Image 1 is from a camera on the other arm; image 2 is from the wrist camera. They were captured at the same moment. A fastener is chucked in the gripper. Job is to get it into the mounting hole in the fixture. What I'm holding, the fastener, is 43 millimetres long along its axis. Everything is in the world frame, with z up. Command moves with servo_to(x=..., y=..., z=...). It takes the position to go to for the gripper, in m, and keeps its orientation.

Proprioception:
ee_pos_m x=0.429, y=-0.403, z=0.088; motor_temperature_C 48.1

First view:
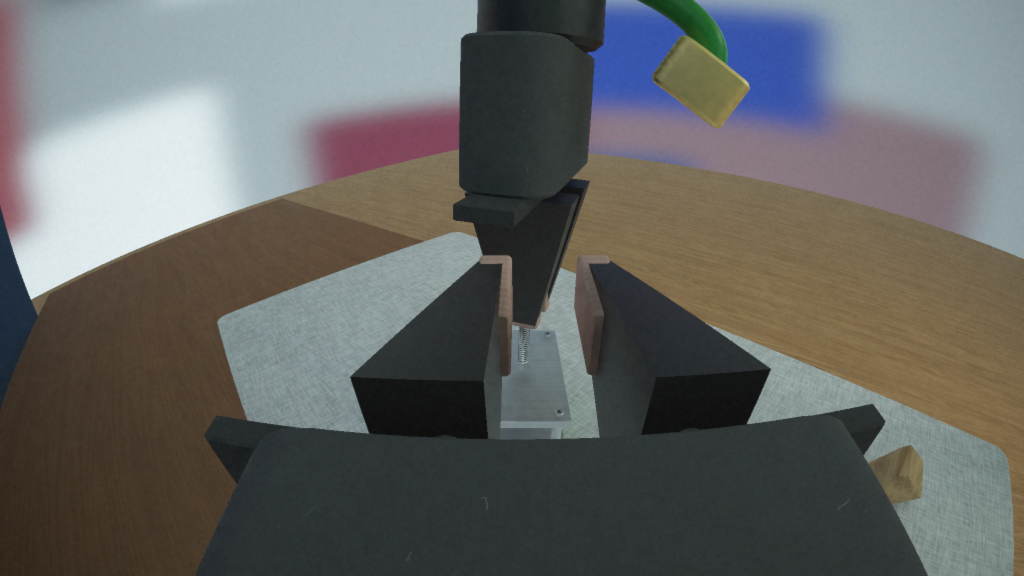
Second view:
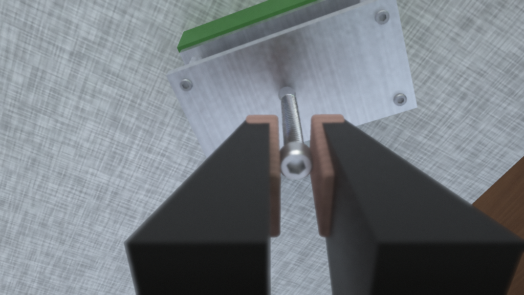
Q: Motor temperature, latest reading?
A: 48.1 C
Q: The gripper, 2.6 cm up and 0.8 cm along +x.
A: servo_to(x=0.437, y=-0.403, z=0.114)
